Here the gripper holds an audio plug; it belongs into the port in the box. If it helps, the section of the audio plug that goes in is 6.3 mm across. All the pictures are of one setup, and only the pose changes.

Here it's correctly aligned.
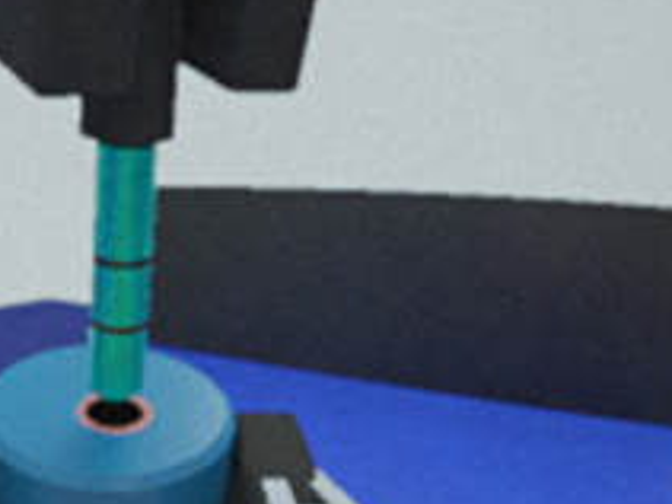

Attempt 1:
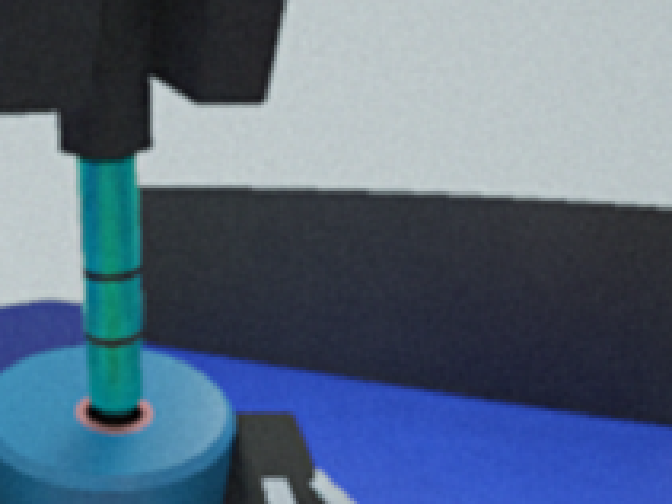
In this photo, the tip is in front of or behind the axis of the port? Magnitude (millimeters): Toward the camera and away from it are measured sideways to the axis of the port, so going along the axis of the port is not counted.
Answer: 0 mm
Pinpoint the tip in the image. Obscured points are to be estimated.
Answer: (116, 403)
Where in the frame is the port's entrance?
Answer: (114, 412)
